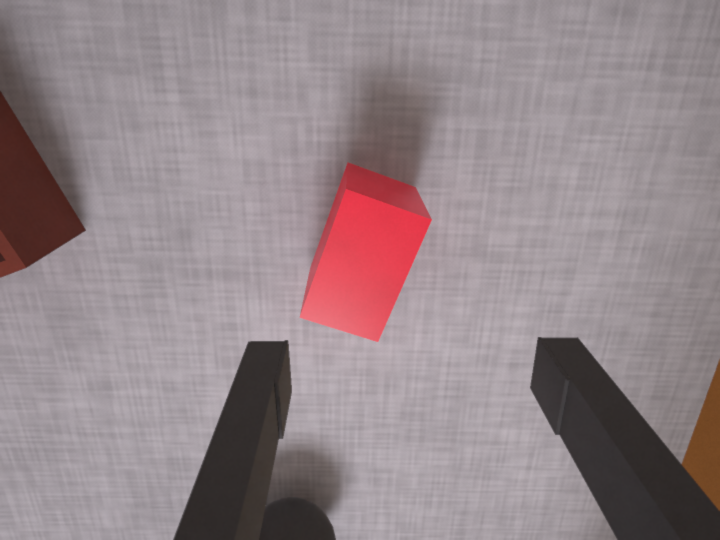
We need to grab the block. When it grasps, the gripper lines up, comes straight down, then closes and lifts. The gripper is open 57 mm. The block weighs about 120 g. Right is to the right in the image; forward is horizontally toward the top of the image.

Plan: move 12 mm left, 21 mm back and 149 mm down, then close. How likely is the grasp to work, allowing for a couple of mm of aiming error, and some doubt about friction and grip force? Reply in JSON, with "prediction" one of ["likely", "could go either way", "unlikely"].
{"prediction": "likely"}

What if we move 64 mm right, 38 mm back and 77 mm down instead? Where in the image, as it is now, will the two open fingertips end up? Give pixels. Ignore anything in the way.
(474, 336) and (612, 335)

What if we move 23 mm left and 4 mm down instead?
(195, 357) and (431, 354)

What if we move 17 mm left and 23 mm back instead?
(227, 444) and (453, 440)

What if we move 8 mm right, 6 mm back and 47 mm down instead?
(331, 300) and (505, 298)

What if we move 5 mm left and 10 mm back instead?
(272, 399) and (506, 396)

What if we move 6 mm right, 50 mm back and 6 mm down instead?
(322, 502) and (522, 499)
